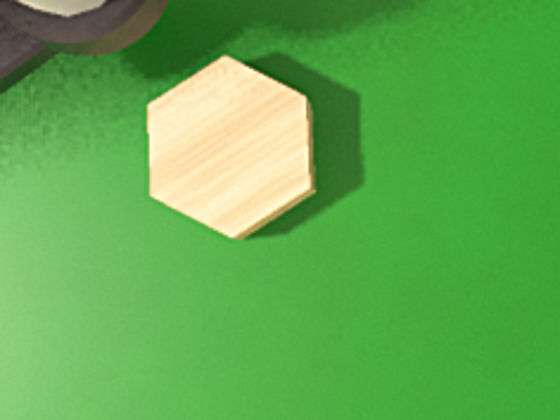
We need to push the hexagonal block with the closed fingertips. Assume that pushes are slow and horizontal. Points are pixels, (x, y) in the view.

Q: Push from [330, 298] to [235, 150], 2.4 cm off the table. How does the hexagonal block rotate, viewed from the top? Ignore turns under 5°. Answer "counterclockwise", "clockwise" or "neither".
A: neither
